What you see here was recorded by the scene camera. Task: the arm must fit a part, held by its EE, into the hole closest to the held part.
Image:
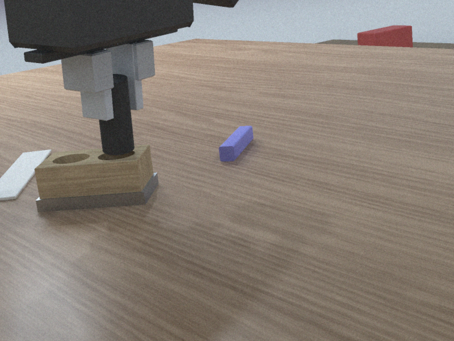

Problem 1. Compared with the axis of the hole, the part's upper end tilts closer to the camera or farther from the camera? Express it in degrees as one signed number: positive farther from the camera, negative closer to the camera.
-8.5
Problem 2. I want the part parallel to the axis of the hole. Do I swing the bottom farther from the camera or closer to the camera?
closer
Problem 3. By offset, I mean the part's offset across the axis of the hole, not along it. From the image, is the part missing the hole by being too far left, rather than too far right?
No
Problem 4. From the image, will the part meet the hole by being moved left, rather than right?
Yes
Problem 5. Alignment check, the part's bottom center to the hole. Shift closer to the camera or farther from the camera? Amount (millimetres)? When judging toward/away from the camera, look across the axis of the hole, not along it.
Hard to tell from this view: probably between 11 mm closer and 2 mm farther. A closer look or another angle would help.
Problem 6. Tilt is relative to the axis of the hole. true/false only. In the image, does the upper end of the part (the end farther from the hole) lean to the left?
false
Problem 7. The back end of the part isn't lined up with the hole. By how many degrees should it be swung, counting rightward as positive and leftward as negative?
-2.1°
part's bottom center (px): [118, 148]
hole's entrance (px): [116, 155]
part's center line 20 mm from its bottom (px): [115, 122]
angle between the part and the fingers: 5.2°
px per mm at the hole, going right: 1.4
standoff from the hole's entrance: 3 mm
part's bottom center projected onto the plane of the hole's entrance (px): [119, 153]
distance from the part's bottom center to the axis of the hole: 4 mm
